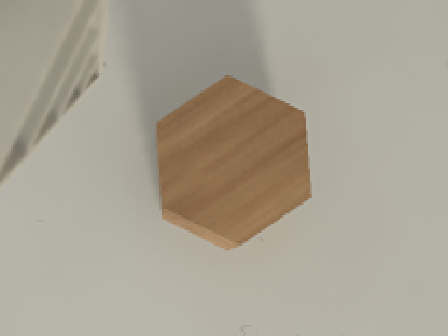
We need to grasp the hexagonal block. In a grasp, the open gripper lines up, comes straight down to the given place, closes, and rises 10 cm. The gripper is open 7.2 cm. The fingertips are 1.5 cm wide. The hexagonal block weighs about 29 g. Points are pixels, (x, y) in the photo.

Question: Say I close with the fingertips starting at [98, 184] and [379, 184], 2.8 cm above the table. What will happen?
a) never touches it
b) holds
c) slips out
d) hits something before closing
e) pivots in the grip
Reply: b
